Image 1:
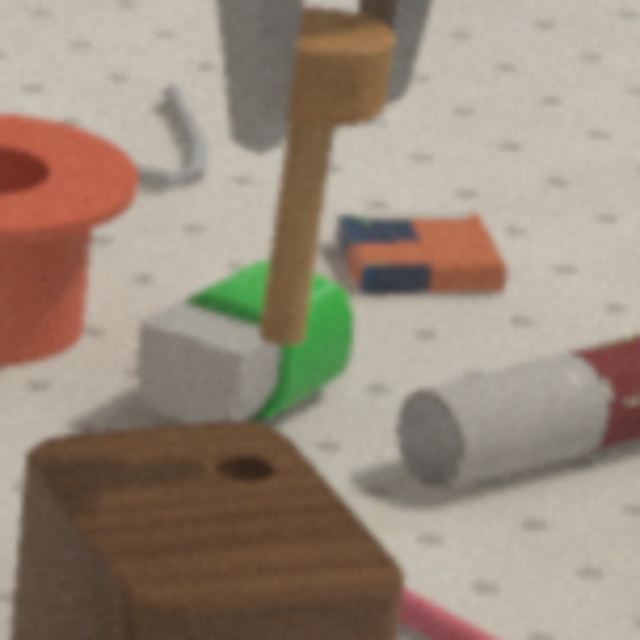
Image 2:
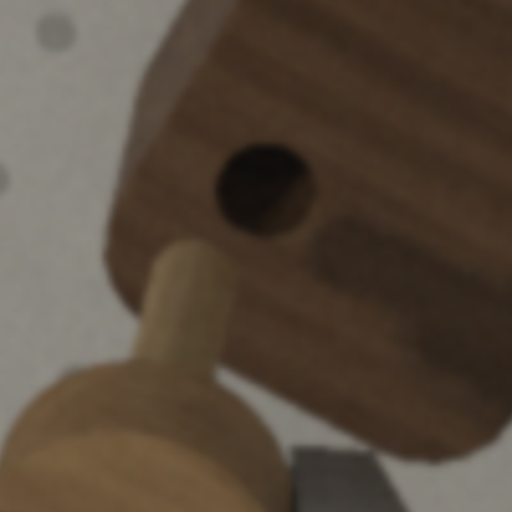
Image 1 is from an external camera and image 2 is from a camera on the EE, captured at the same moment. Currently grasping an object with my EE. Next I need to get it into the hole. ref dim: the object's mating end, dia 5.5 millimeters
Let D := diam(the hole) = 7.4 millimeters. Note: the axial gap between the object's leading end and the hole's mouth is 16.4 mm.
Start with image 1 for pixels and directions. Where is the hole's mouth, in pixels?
(245, 467)

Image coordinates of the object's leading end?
(281, 337)

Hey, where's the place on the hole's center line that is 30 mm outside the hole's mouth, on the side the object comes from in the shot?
(269, 246)

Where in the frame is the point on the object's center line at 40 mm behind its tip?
(325, 30)

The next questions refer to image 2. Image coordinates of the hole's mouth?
(266, 191)

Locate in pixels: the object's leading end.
(193, 278)

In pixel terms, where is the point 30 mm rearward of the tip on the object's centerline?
(145, 488)

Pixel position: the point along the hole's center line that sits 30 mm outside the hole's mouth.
(257, 362)

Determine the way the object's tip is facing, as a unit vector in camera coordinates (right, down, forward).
[0.13, -0.33, 0.93]

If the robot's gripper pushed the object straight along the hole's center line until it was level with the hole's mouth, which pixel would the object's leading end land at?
(204, 192)

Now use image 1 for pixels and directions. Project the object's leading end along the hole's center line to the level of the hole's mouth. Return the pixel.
(268, 456)

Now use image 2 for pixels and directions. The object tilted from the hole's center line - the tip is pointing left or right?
Right

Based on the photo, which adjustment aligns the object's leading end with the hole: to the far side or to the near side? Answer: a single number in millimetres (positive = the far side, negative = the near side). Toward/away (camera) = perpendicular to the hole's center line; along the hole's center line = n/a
-0.5
